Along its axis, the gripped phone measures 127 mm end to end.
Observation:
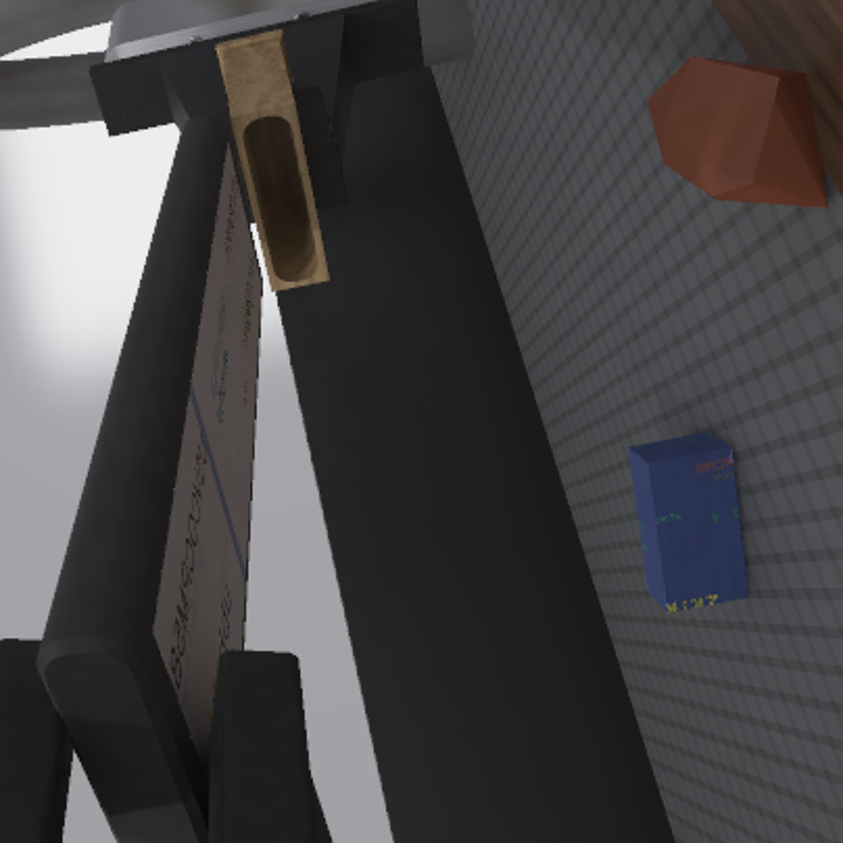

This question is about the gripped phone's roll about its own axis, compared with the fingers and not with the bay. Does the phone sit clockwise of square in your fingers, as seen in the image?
No

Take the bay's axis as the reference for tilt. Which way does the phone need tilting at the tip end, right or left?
Left

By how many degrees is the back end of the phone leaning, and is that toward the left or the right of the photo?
5.6°, toward the left.

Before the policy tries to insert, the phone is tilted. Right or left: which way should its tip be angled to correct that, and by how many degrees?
Left, 5.6 degrees

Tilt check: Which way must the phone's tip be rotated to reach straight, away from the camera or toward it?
The tip must be rotated 4.1° toward the camera.

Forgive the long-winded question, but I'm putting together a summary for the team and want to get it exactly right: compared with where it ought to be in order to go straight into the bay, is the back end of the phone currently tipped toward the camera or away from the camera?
Toward

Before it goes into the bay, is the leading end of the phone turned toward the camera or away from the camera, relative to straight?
away

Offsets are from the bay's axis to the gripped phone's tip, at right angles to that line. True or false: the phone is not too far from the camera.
True

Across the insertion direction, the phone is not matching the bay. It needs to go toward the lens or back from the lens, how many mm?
Back from the lens, 10.3 mm.

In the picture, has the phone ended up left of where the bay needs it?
Yes
